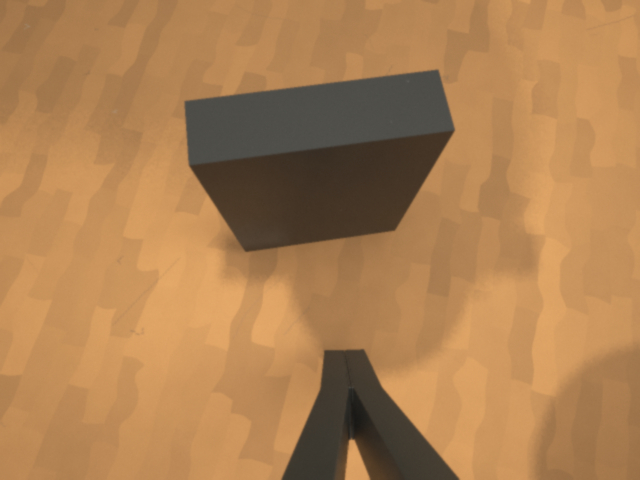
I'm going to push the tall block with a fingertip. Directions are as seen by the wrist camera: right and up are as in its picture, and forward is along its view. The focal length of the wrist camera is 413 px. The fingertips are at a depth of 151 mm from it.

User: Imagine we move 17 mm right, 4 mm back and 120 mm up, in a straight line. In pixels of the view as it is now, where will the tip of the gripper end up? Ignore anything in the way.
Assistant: (392, 38)

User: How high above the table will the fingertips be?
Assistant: 44 mm

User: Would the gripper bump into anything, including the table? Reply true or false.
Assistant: true

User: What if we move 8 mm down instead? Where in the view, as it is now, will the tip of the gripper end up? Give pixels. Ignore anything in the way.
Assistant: (343, 395)

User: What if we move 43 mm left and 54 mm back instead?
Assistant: (176, 446)
